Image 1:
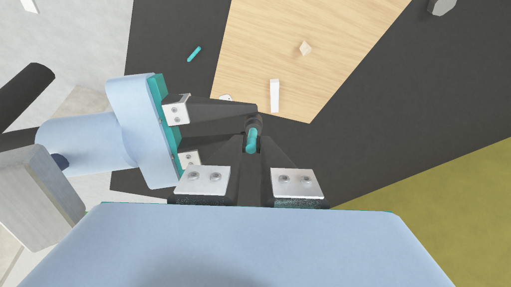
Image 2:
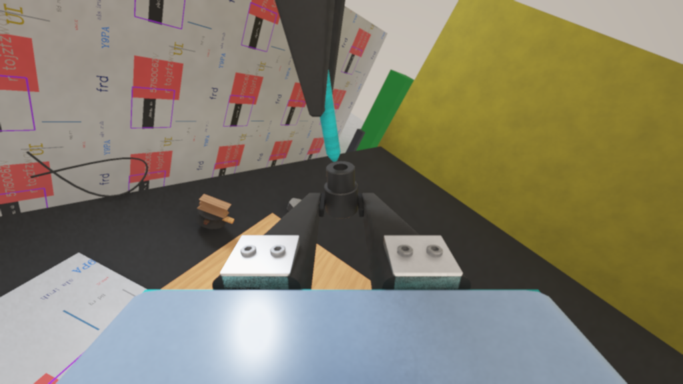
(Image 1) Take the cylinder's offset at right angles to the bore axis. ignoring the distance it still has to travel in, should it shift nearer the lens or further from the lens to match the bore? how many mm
further from the lens, 2.5 mm
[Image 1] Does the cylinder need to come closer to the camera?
No.
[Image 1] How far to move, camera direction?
2.5 mm away from the camera.
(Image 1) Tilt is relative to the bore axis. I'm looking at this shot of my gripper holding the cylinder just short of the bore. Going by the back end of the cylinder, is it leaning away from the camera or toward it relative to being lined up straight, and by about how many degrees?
Toward the camera, 6°
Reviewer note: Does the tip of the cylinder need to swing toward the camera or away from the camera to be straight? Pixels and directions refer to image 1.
The tip needs to swing 6° toward the camera.
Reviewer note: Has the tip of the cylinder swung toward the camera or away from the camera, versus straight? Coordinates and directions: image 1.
The tip has swung 6° away from the camera.
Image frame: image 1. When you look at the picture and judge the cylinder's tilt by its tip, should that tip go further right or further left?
The tip should go further left.
